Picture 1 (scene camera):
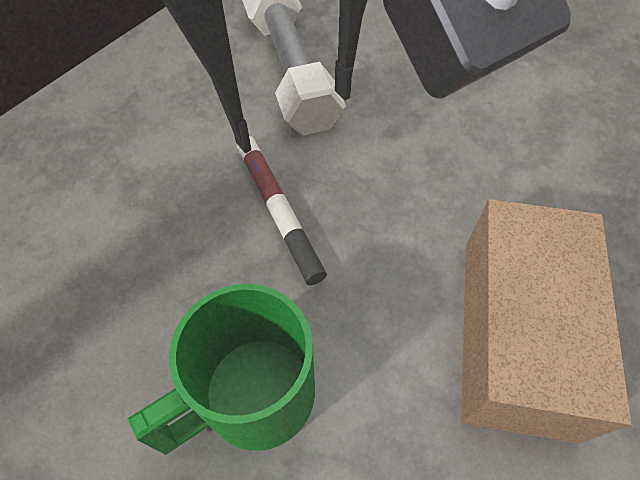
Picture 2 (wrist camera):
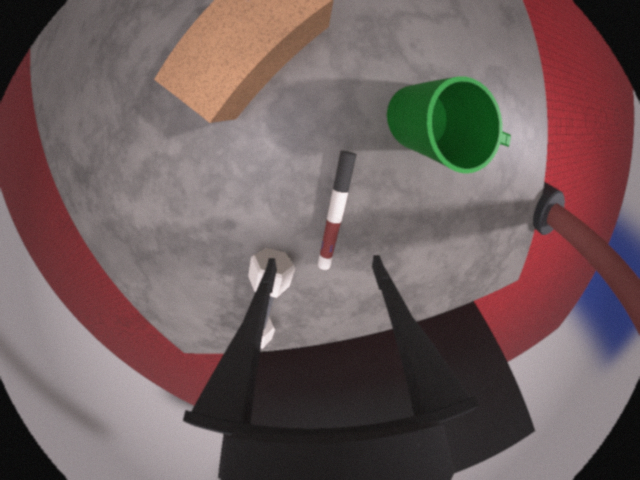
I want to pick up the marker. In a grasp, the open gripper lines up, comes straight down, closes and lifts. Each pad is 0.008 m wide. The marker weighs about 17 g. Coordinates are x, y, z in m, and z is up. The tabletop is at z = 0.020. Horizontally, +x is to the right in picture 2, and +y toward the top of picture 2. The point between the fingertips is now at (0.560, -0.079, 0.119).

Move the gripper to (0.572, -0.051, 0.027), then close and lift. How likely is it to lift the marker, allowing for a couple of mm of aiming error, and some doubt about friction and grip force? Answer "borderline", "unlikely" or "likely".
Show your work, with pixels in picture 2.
Open fingertips: (299, 184) and (366, 183)
Their height above the table: 0.007 m
Way in: clear.
The fingers overlap it by 0.010 m from their tips.
Width at the pads: 0.017 m
Once gripped, the pads press on it head-on.
Weight: about 17 g
Center of mass: (335, 215), 0.037 m horizontally from the middle of where it's gripped
The pads can hold that.
Answer: likely

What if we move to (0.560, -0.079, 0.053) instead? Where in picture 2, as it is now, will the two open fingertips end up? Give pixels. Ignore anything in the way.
(286, 220) and (357, 218)

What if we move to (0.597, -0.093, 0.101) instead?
(326, 262) and (406, 259)
